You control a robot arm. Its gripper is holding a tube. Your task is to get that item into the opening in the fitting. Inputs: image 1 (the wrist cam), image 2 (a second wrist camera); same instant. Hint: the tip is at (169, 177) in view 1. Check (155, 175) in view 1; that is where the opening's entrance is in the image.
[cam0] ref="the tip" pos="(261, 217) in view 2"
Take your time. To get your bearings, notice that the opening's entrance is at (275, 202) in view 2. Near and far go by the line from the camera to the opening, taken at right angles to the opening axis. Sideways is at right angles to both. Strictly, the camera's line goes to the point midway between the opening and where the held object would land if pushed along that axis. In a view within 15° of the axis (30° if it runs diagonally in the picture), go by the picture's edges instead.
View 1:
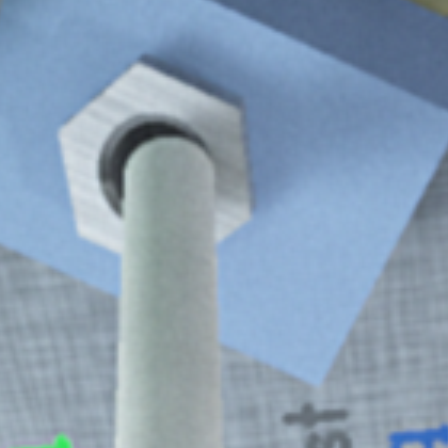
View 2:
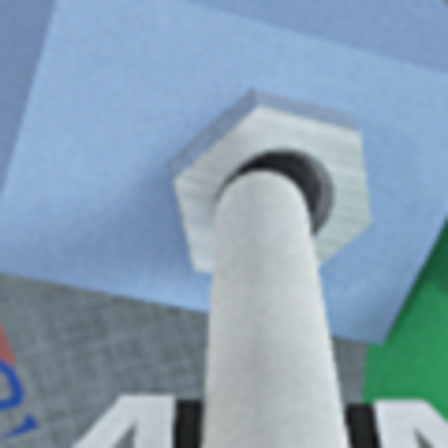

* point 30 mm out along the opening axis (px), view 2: (337, 349)
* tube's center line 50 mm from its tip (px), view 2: (269, 361)
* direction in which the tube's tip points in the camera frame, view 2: [0.01, -0.42, 0.91]
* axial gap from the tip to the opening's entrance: 2.1 mm
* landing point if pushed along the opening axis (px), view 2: (257, 208)
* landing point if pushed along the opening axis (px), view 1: (172, 172)
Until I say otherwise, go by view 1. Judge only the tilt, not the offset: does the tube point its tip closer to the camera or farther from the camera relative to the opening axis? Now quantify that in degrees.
closer, 9.5 degrees
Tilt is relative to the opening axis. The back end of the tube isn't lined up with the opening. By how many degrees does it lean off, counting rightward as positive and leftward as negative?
+18.3°
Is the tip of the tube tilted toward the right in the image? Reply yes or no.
no
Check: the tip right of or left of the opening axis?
right
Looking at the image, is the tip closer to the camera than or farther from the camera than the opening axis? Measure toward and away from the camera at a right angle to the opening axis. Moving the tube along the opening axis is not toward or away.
closer
